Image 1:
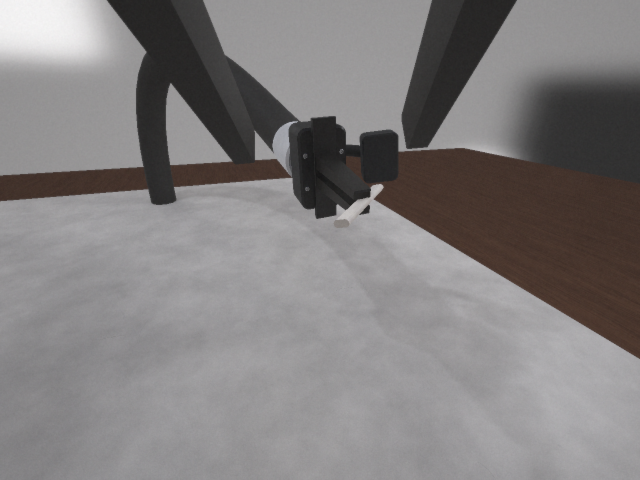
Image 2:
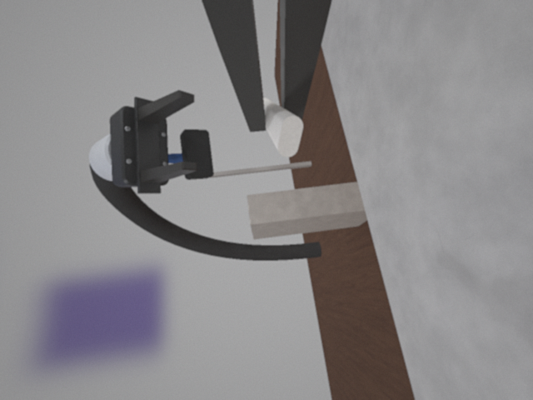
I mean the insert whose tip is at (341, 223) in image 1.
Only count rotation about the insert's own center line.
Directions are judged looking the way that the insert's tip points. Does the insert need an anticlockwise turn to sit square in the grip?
yes
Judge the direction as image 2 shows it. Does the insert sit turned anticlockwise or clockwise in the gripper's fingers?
clockwise
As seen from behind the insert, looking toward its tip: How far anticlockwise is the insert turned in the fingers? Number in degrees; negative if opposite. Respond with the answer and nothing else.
-16
